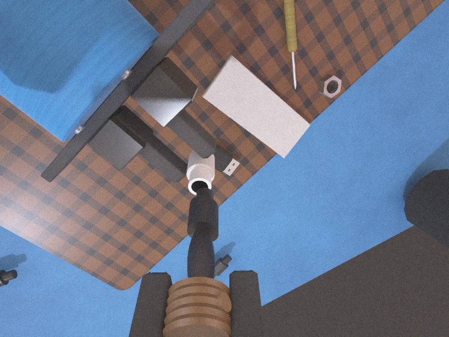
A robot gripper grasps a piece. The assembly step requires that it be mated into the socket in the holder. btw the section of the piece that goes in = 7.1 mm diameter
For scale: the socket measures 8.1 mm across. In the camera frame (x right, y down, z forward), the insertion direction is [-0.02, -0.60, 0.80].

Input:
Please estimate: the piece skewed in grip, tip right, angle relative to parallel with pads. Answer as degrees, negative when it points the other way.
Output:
0
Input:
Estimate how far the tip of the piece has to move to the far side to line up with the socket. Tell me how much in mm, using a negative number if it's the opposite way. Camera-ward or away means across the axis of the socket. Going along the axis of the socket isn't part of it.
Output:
10.4
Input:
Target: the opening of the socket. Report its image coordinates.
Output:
[199, 187]
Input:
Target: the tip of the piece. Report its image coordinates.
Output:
[204, 193]
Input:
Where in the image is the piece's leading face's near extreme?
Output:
[205, 187]
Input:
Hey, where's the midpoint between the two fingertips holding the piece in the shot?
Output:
[201, 278]
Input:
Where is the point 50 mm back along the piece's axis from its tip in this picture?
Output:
[198, 314]
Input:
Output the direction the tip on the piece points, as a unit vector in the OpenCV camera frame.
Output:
[-0.02, -0.60, 0.80]
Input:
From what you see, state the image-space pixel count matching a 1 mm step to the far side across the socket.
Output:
1.6
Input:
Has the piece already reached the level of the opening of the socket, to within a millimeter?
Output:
No
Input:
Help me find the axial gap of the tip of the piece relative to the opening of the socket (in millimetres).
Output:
16.3 mm
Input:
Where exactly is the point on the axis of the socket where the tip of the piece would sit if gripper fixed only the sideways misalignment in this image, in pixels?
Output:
[197, 211]
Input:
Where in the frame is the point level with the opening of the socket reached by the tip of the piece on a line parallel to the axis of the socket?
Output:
[206, 170]
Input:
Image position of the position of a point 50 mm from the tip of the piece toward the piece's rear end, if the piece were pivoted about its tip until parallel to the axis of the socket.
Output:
[198, 314]
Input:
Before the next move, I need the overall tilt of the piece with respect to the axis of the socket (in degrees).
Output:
0°
